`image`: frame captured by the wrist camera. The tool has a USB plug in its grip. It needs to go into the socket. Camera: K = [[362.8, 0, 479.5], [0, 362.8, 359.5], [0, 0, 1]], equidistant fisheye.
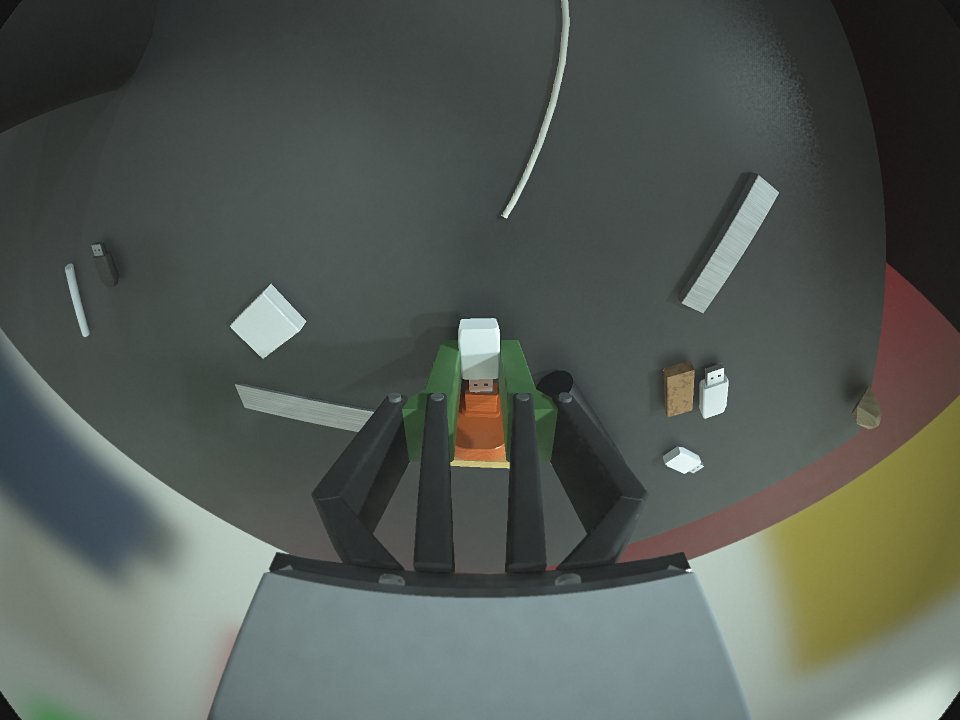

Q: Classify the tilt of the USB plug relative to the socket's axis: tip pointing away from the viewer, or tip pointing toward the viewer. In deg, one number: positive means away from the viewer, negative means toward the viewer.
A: 4
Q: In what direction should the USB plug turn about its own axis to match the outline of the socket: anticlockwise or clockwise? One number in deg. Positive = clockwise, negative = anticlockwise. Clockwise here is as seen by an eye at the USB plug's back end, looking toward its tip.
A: 3
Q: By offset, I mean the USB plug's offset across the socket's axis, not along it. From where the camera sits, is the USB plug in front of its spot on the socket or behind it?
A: in front
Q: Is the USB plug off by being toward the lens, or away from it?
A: Toward the lens, 1.5 mm.
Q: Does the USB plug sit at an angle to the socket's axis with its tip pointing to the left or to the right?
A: Right
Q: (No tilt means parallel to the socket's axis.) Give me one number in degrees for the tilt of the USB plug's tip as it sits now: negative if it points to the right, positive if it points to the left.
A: -2°
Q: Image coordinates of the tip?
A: (481, 388)
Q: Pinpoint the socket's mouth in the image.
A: (481, 388)
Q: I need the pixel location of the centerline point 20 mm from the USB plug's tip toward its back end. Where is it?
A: (480, 362)
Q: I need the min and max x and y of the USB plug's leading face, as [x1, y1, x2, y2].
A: [469, 385, 492, 392]
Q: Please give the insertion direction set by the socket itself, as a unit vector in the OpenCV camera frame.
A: [-0.01, 0.75, 0.66]
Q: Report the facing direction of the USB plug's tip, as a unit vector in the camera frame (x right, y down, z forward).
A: [0.03, 0.70, 0.71]
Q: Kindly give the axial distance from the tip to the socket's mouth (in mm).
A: 1.5
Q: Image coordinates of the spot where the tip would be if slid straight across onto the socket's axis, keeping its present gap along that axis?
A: (481, 386)
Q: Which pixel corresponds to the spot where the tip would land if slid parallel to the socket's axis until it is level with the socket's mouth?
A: (481, 390)
